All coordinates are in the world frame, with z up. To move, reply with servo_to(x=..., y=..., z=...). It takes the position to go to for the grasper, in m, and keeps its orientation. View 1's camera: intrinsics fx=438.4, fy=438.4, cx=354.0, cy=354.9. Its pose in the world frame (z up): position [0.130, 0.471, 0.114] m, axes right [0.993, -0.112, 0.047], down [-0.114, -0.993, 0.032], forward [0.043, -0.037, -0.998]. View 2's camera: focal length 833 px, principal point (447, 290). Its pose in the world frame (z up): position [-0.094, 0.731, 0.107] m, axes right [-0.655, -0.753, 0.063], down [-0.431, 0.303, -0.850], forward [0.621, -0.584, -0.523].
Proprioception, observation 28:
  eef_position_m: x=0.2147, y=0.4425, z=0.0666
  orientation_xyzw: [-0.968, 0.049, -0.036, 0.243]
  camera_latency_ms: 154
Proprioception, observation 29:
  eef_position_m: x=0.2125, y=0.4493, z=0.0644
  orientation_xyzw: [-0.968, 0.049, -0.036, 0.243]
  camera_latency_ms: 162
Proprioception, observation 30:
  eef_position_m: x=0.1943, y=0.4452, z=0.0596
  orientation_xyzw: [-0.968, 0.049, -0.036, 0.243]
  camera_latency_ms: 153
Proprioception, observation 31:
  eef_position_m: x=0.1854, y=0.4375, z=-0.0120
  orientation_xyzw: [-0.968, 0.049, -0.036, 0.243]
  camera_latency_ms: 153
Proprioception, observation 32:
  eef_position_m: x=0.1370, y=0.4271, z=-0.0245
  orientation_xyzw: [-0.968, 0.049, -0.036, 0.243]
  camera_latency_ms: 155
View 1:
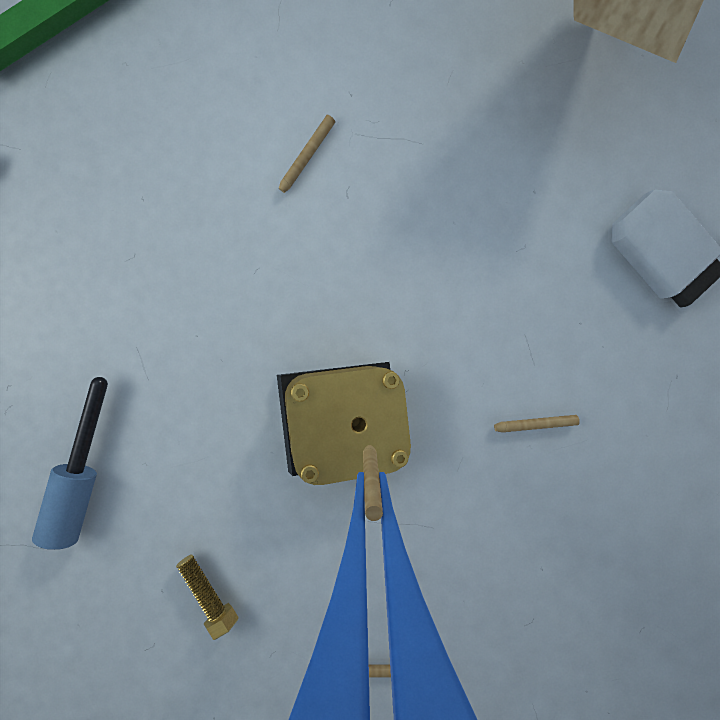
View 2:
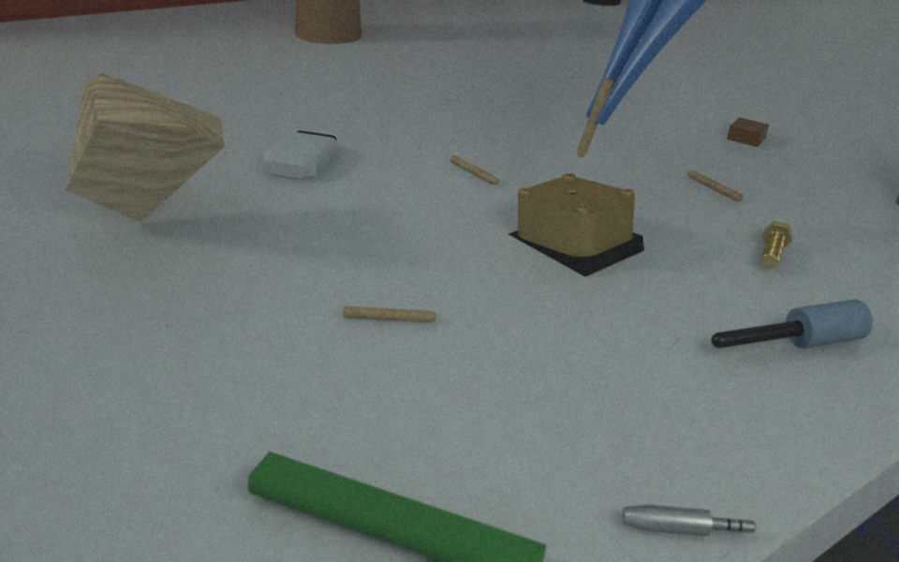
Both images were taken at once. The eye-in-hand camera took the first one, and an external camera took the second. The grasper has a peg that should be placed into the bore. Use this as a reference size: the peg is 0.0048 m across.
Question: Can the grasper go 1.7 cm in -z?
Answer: servo_to(x=0.1370, y=0.4271, z=-0.0415)
